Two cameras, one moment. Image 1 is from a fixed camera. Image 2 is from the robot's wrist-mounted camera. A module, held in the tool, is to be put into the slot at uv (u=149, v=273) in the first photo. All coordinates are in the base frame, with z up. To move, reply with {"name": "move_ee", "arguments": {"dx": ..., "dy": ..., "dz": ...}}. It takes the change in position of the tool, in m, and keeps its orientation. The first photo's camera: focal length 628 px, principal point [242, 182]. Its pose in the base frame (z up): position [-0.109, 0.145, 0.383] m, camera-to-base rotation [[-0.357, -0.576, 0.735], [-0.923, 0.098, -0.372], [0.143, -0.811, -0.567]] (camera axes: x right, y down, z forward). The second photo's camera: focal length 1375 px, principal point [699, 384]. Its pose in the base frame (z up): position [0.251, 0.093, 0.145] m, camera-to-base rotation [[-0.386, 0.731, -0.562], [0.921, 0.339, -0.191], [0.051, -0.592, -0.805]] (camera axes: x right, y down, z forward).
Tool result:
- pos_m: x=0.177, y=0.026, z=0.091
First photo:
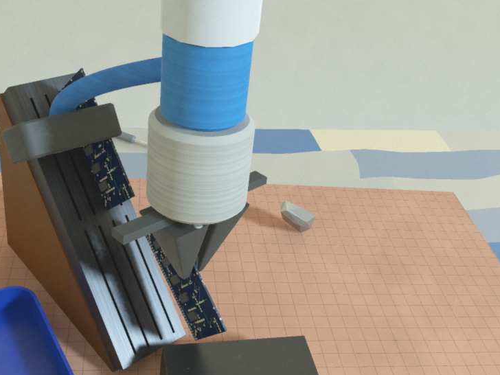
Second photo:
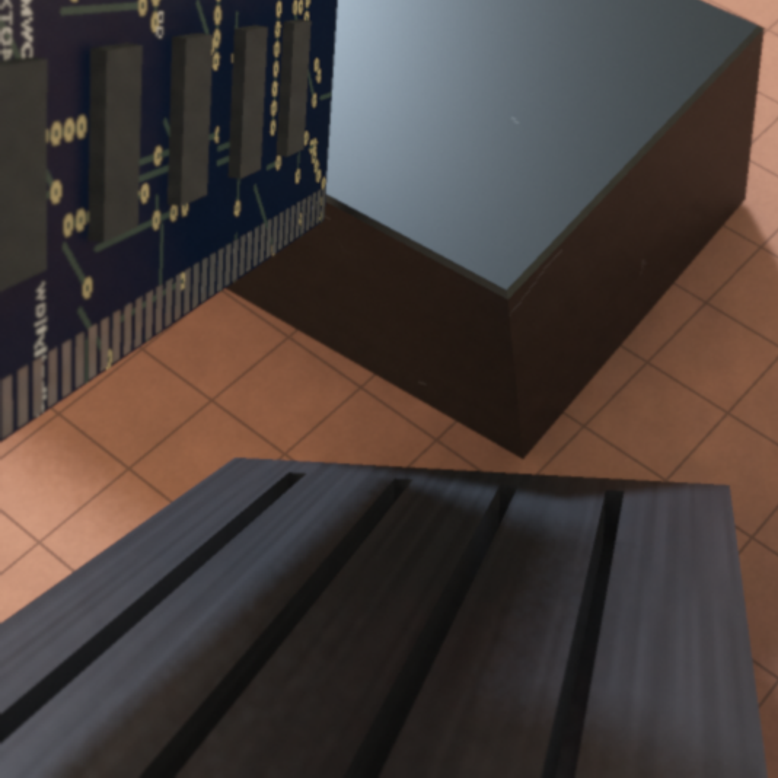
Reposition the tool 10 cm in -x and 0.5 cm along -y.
{"name": "move_ee", "arguments": {"dx": -0.100, "dy": -0.005, "dz": 0.000}}
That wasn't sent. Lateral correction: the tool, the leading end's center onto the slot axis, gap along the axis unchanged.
{"name": "move_ee", "arguments": {"dx": 0.005, "dy": 0.002, "dz": 0.005}}
